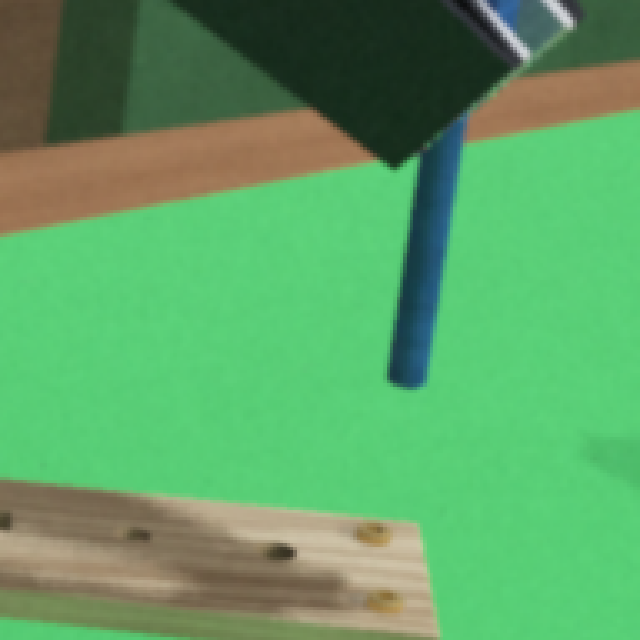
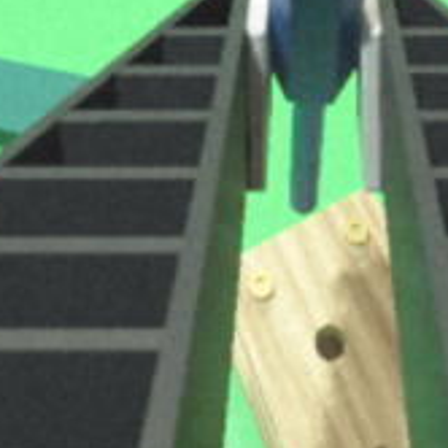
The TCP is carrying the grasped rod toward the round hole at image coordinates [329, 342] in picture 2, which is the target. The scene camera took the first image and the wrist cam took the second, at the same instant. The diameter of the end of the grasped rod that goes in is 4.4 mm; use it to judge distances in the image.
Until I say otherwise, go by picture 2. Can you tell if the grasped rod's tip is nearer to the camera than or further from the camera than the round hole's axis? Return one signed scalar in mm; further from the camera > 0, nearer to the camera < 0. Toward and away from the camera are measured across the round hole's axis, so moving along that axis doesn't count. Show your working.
Picture 2: bottom at [303, 199], round hole at [329, 342]
Picture 1: bottom at [405, 381], round hole at [275, 550]
Let g be the gap along the axis, d the offset away from picture 2's camera, and s the offset to the right in picture 2
s ≈ -3.7 mm
In picture 2 it looks 16.4 mm out along the axis: 0.3 g + 0.95 d + 0.03 s = 16.4
In picture 1 it looks 20.5 mm out along the axis: 0.9 g - 0.15 d - 0.41 s = 20.5
Solving: g = 22.8 mm, d = 10.2 mm
So: 10.2
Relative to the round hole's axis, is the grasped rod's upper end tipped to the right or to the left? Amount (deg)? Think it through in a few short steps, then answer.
Bottom at [303, 199]
50 mm back along its center line: [315, 4]
If it were straight, that would be at [299, 4]
The difference has a component of 16.3 px to the right
At about 8.64 px/mm, that's 16.3 / 8.64 = 1.9 mm
Its upper end leans asin(1.9 / 50) = 2° that way, so its bottom points to the left
So: 2 degrees right
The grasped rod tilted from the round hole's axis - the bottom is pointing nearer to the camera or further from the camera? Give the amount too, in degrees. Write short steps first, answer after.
If it were straight, the grasped rod would be seen about 23° from end-on
It's seen about 23° from end-on
Its upper end leans 23 - 23 = 0°
So: 0 degrees
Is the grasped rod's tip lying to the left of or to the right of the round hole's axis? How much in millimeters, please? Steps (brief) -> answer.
Bottom at [303, 199], round hole at [329, 342]
Gap along the axis ≈ 22.8 mm
Pushed straight in, it lands at [304, 265]
Its miss has a component of 24.2 px to the left
Scale that way ≈ 6.57 px/mm
Offset = 24.2 / 6.57 = 3.7 mm
So: 3.7 mm left
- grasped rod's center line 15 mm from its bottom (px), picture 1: [424, 257]
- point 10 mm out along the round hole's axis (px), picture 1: [288, 470]
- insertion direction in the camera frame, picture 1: [-0.05, 0.92, 0.40]
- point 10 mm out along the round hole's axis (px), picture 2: [329, 316]
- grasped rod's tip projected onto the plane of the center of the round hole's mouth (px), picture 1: [374, 566]
